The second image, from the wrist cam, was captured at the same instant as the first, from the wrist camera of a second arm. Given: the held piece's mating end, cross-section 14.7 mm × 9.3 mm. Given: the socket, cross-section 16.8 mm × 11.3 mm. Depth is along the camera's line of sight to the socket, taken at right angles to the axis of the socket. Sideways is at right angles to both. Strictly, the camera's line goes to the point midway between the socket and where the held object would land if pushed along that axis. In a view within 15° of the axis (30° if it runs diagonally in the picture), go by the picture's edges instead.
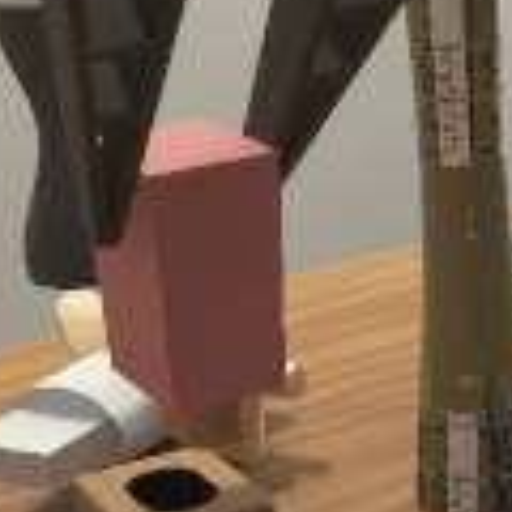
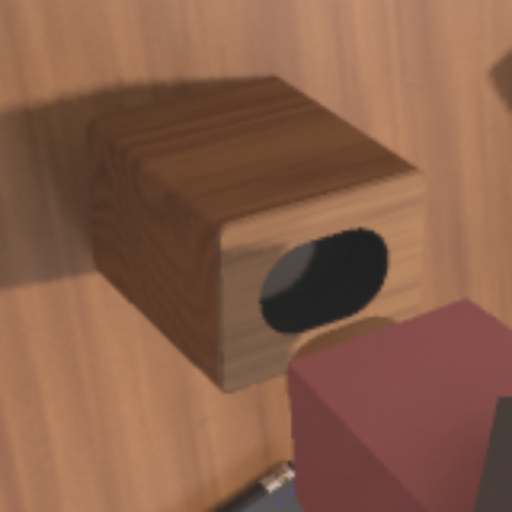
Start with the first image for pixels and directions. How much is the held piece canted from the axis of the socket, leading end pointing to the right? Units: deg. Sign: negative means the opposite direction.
-1
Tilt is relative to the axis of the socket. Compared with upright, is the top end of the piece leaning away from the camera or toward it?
toward
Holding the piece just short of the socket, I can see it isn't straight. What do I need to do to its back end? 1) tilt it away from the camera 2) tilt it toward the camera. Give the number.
1
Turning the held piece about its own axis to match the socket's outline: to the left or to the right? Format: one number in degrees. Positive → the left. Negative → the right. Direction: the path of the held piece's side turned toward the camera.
+3
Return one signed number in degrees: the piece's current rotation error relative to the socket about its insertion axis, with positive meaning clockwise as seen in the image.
-3
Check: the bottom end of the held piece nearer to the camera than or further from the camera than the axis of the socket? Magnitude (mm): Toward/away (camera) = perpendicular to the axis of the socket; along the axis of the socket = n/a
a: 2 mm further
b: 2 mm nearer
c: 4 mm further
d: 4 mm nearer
b
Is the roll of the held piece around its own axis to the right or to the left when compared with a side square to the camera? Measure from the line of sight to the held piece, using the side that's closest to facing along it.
Right
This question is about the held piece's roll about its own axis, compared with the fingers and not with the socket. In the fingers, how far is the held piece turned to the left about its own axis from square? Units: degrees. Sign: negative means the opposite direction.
0
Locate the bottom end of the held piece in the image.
(201, 430)
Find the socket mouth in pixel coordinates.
(171, 489)
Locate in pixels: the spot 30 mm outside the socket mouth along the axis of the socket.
(147, 287)
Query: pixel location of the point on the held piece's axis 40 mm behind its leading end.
(175, 151)
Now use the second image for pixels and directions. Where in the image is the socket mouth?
(326, 281)
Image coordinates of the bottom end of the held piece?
(344, 360)
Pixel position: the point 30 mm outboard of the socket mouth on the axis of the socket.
(488, 410)
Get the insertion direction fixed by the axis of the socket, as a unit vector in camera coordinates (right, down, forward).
[-0.62, -0.33, 0.71]
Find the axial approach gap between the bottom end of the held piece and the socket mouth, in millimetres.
9 mm
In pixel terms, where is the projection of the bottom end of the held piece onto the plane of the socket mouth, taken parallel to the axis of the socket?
(300, 323)
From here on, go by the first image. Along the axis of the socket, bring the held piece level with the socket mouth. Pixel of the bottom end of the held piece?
(208, 489)
